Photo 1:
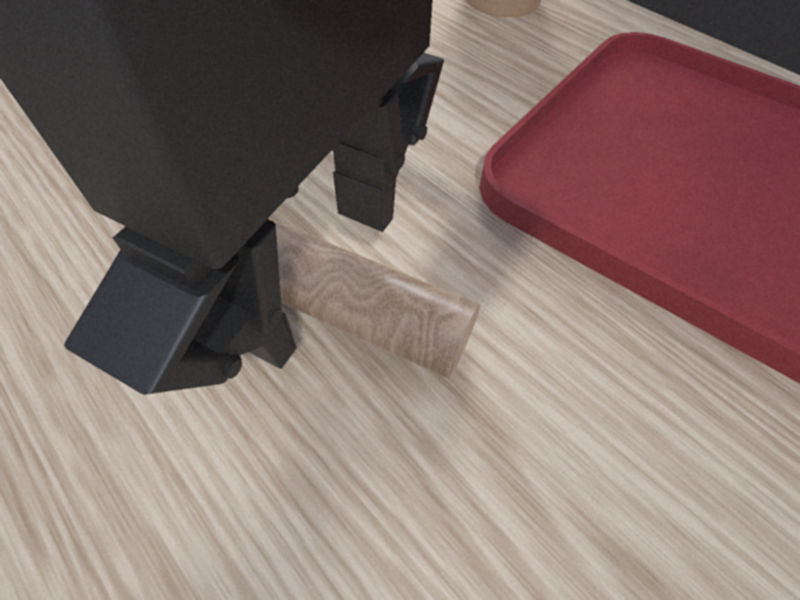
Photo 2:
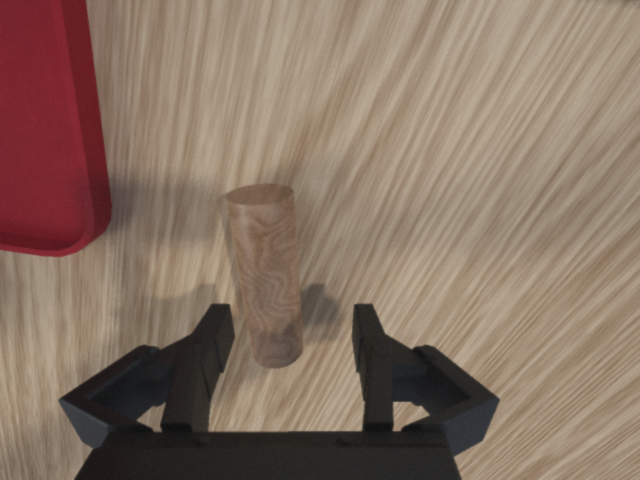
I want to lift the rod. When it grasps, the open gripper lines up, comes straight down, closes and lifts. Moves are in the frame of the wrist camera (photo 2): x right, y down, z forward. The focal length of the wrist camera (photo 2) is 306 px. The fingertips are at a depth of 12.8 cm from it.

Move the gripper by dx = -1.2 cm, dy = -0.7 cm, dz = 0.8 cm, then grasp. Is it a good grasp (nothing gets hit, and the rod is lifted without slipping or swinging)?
No.
